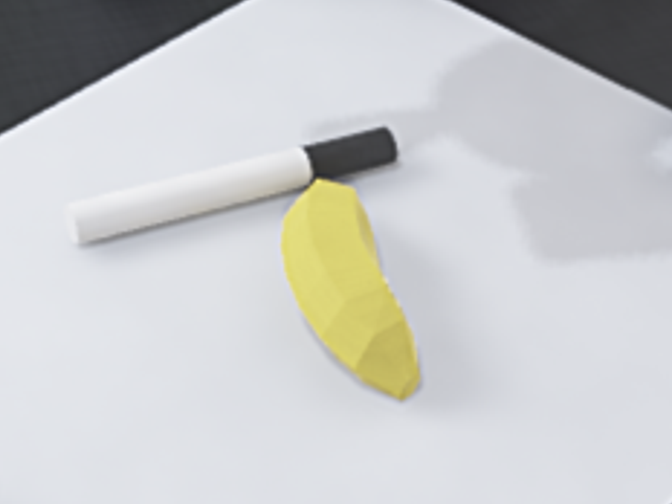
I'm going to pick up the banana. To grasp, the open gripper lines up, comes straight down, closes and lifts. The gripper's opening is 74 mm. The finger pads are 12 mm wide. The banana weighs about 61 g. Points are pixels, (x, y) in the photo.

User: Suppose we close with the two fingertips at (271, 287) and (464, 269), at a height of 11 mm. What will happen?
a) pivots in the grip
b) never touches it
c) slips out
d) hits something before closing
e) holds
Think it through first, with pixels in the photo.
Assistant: Way in: clear.
The fingers overlap it by 20 mm from their tips.
Width at the pads: 36 mm
Once gripped, the pads press on it head-on.
Weight: about 61 g
Center of mass: (341, 273), 3 mm horizontally from the middle of where it's gripped
The pads can hold that.
Answer: e
